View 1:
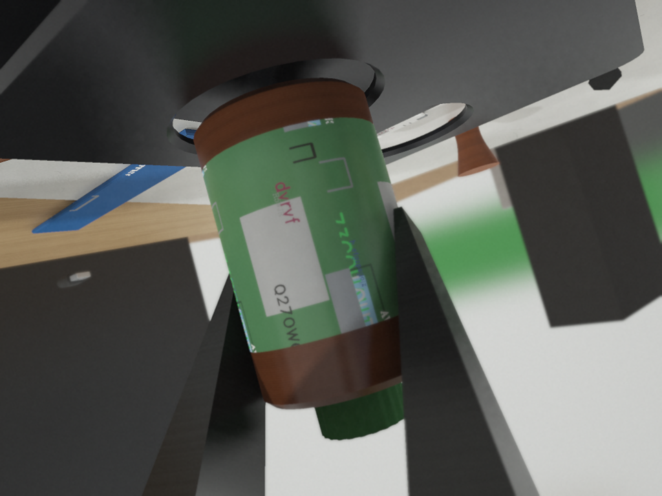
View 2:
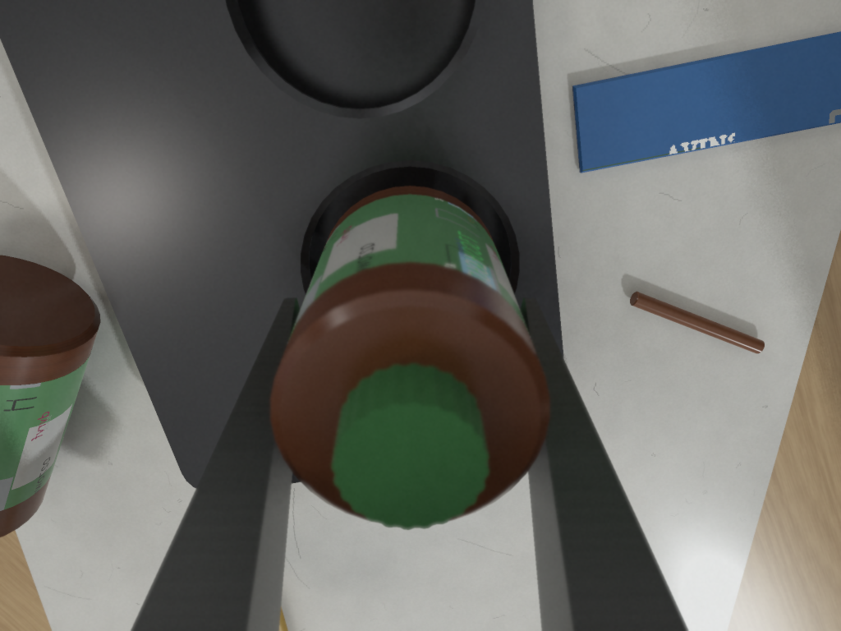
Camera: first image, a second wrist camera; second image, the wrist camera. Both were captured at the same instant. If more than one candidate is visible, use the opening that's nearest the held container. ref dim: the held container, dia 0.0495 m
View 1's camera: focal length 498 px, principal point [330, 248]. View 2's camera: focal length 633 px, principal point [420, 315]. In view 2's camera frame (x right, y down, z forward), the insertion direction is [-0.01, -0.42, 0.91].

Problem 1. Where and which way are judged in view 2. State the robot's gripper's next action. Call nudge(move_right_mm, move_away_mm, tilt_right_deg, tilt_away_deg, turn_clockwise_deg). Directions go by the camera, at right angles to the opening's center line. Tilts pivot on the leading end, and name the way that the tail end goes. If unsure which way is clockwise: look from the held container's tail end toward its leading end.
nudge(0.0, 0.1, 0, 0, 0)
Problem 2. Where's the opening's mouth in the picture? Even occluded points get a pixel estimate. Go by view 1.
[279, 115]
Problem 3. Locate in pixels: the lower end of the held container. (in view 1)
[279, 116]
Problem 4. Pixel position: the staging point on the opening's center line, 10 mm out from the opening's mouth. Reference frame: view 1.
[288, 149]
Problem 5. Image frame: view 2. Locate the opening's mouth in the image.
[410, 271]
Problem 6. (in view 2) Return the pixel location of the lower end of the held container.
[410, 271]
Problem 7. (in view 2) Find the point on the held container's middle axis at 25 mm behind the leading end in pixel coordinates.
[410, 306]
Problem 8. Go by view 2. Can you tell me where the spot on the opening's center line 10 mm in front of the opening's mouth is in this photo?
[410, 284]
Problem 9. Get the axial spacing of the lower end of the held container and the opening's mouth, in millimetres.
0.3
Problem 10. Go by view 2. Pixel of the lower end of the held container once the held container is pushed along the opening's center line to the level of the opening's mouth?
[410, 270]
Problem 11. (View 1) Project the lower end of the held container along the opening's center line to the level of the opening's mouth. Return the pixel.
[279, 115]
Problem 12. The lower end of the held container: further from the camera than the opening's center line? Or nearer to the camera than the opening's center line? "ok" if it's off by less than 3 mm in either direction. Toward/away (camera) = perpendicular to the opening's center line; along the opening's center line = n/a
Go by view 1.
ok
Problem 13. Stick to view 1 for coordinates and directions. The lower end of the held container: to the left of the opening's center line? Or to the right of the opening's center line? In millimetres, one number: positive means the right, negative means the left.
0.0
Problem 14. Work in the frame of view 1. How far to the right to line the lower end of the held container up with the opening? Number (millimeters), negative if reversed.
0.0
